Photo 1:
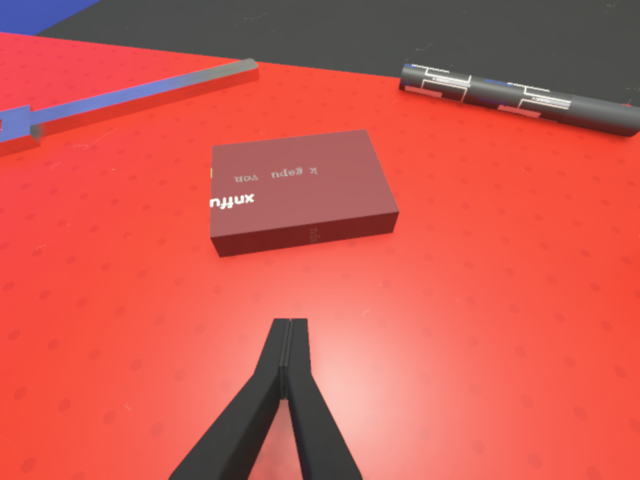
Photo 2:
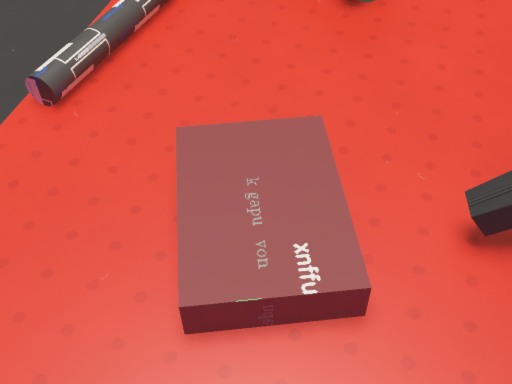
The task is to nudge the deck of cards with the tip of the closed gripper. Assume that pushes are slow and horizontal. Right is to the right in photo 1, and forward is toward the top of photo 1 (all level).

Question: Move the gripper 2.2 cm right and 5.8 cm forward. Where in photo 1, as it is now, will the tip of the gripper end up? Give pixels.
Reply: [346, 207]

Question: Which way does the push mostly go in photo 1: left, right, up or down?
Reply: up

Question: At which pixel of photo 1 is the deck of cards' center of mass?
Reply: [299, 187]

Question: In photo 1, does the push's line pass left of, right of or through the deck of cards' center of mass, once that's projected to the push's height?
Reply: Right of it

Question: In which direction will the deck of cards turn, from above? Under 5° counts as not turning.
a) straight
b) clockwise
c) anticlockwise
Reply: c

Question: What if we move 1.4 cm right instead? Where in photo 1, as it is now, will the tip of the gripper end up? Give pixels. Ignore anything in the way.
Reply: [329, 333]
